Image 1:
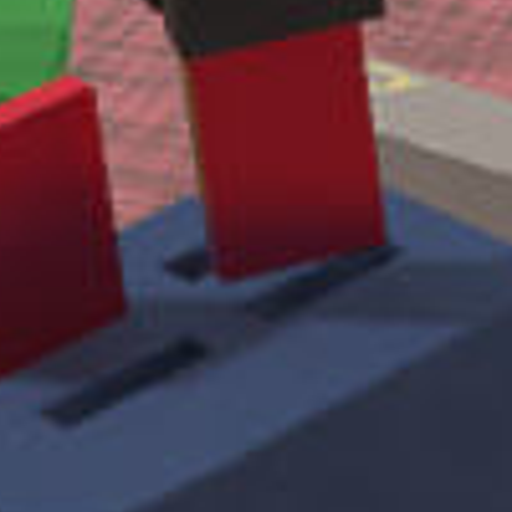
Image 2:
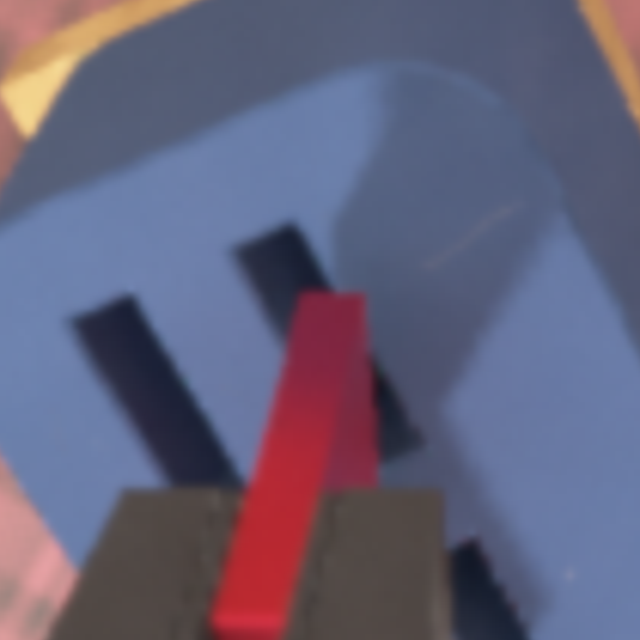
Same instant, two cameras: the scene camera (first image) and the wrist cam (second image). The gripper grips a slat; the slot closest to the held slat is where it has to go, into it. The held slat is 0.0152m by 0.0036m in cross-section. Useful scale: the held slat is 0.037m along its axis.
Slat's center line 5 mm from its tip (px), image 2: [334, 451]
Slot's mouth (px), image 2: [328, 353]
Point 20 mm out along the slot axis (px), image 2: [283, 511]
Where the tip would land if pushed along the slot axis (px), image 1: [303, 287]
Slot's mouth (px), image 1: [325, 276]
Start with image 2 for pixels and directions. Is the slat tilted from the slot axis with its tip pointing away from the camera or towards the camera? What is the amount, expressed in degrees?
Towards, 1°
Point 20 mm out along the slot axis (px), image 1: [300, 72]
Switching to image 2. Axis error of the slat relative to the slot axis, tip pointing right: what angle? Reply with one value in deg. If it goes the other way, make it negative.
-1
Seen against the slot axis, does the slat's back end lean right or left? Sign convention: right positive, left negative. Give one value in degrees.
1
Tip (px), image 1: [299, 256]
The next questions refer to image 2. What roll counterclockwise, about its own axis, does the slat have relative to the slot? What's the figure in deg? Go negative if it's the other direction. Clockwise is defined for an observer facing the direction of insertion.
-24
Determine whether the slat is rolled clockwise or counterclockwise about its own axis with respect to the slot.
Clockwise
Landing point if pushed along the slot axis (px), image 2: [349, 388]
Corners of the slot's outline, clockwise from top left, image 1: [240, 304], [376, 234], [408, 248], [272, 319]
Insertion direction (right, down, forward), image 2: [0.00, -0.53, 0.85]
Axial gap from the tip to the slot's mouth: 3.1 mm
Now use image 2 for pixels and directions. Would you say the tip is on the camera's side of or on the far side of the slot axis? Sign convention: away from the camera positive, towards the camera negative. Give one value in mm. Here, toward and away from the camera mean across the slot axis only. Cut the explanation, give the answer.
1.9
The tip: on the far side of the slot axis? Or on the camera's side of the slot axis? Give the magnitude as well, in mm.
Far side, 1.9 mm
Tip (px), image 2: [343, 411]
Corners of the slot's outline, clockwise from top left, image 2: [230, 251], [295, 223], [422, 450], [360, 476]
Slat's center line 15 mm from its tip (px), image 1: [278, 104]
